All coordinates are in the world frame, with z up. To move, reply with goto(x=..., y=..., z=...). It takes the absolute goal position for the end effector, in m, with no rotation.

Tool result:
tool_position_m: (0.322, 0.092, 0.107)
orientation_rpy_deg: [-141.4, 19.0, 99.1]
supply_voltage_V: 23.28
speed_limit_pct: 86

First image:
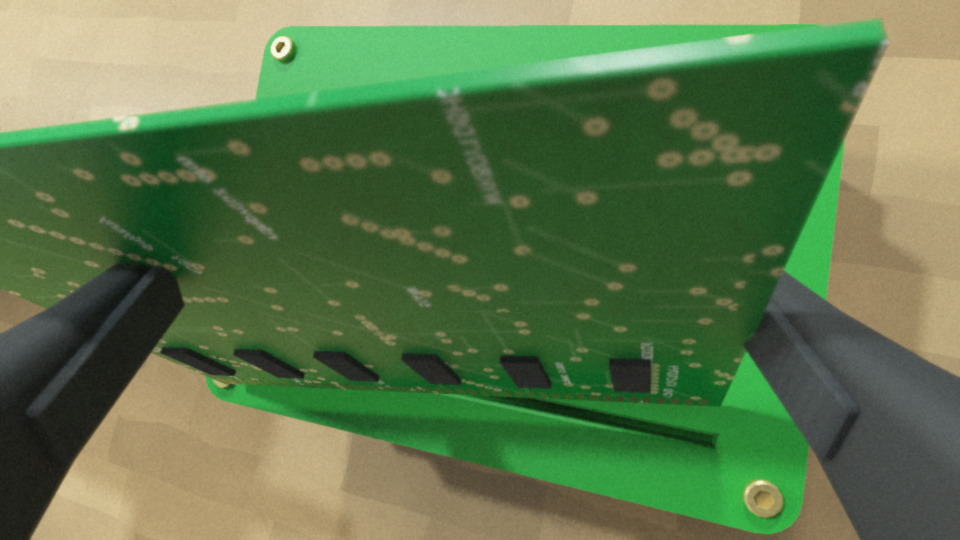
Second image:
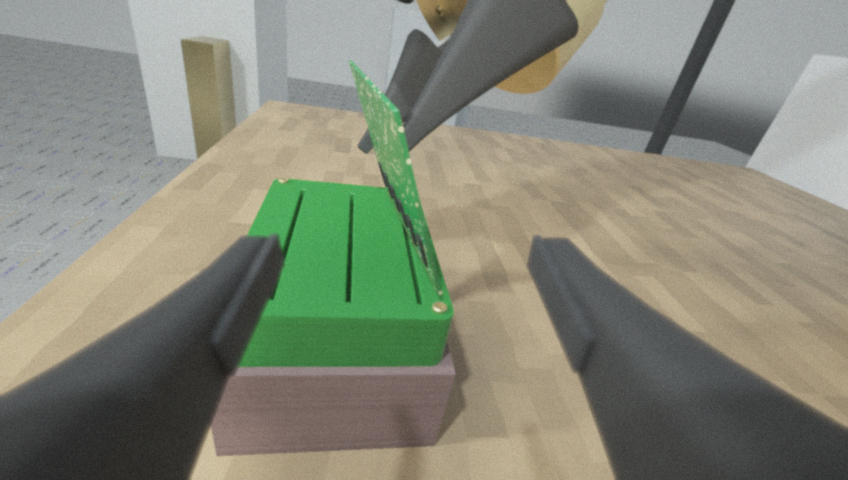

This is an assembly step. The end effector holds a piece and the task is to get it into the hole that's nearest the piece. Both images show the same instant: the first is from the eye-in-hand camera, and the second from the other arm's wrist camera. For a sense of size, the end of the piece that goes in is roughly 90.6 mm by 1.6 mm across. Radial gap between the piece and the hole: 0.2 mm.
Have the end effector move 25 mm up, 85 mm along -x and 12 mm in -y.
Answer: goto(x=0.237, y=0.080, z=0.132)
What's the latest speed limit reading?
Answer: 86%
